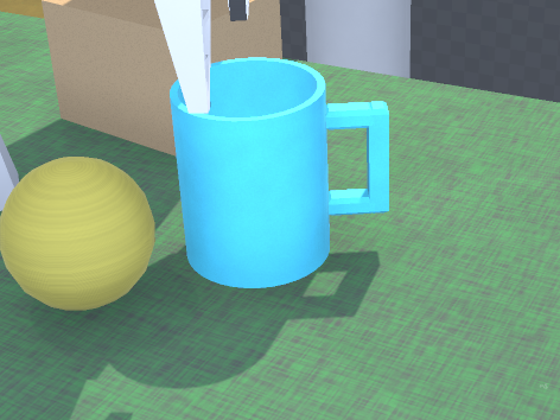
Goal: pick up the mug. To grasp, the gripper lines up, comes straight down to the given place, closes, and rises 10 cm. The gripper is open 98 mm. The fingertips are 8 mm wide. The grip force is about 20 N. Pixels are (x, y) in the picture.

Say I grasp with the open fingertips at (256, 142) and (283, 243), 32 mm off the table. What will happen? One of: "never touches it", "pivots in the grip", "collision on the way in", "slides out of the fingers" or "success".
success
